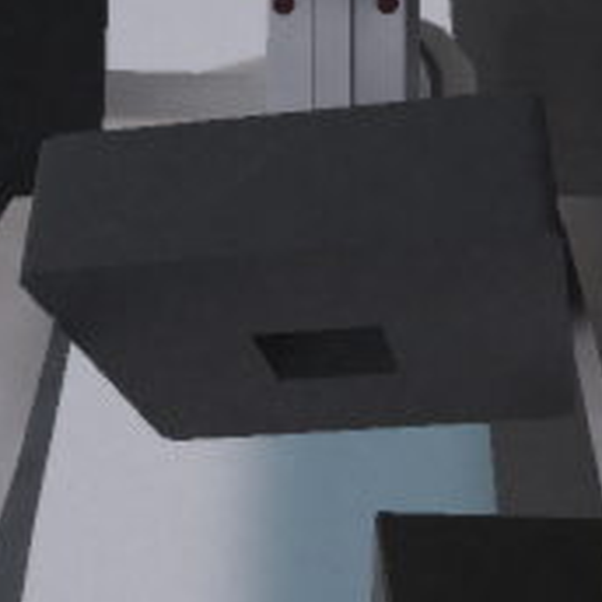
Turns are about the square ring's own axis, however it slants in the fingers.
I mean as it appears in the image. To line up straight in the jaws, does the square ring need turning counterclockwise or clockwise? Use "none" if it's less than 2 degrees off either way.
clockwise
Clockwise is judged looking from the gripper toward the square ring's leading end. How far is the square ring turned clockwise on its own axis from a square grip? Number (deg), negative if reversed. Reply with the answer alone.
-11
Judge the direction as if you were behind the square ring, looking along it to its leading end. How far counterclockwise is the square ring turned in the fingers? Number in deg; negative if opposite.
11
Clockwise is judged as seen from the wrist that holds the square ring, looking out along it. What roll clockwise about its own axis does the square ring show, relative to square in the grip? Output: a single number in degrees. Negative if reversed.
-11
